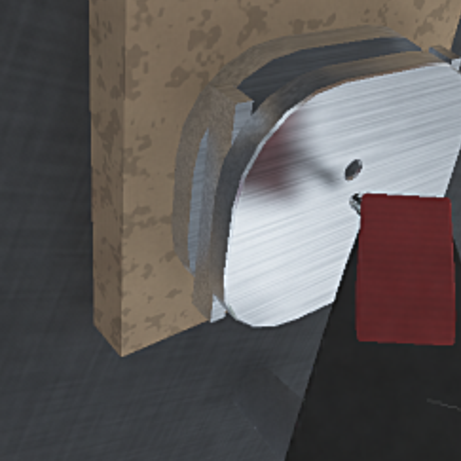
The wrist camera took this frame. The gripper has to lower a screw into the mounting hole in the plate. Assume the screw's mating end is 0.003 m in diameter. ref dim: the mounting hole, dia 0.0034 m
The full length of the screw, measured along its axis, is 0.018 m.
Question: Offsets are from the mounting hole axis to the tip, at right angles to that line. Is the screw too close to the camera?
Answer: No.
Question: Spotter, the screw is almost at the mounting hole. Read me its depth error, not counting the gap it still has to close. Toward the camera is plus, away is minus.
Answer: -2.0 mm
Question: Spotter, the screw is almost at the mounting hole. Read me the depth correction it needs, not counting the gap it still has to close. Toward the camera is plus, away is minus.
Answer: +2.0 mm
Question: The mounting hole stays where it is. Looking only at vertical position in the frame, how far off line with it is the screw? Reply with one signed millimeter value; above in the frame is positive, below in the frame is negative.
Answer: -3.8 mm
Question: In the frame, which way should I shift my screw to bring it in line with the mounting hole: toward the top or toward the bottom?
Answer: top
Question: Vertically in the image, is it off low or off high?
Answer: Low
